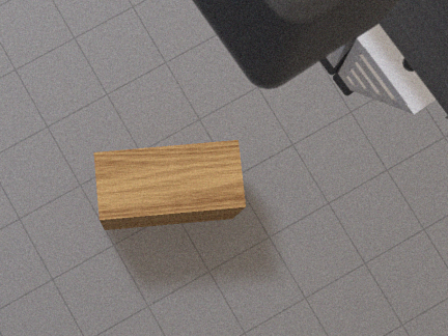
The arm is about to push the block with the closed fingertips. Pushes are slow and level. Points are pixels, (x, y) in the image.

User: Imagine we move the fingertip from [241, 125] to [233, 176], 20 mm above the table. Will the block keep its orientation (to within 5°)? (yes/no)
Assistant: no

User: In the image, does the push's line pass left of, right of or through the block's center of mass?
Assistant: Right of it
